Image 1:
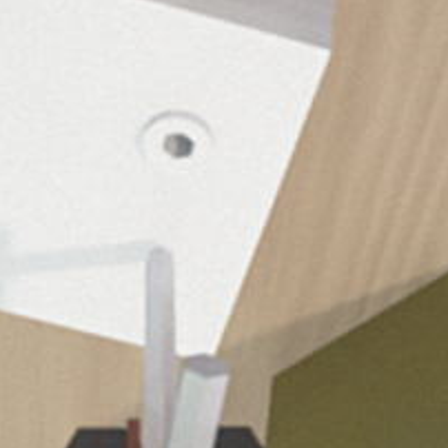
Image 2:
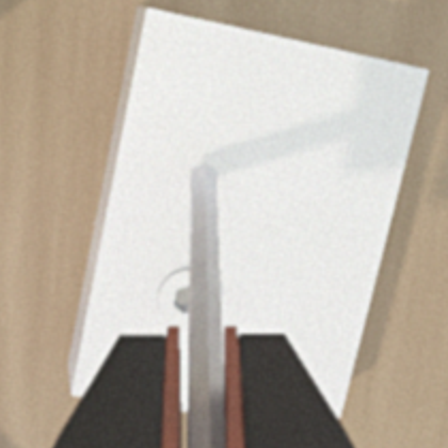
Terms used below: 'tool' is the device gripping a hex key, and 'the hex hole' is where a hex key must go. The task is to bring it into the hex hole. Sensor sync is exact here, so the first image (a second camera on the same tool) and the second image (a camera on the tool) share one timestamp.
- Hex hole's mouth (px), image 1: (177, 147)
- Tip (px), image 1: (160, 258)
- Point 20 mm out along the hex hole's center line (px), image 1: (151, 269)
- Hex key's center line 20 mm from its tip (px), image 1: (160, 340)
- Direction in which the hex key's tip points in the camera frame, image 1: [-0.01, -0.54, 0.84]
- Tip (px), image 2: (203, 174)
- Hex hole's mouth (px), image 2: (188, 300)
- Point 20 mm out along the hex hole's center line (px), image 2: (211, 345)
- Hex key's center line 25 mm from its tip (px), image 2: (204, 276)
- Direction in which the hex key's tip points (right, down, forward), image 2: [-0.01, -0.54, 0.84]
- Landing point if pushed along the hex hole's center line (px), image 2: (202, 174)
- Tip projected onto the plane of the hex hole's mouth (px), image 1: (160, 254)
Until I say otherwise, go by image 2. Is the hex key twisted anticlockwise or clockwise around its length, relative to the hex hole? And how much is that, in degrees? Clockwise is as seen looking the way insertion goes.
4° anticlockwise
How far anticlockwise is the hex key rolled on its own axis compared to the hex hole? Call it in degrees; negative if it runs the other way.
4
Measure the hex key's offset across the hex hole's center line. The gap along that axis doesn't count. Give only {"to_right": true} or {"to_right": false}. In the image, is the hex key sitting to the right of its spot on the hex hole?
{"to_right": true}
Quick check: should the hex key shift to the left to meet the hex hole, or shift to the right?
It should shift to the left.
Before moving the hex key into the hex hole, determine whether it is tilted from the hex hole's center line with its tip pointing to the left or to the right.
Right
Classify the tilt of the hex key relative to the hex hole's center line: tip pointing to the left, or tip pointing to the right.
Right
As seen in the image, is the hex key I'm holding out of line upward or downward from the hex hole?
upward
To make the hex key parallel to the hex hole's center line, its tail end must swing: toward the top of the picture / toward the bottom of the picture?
Up
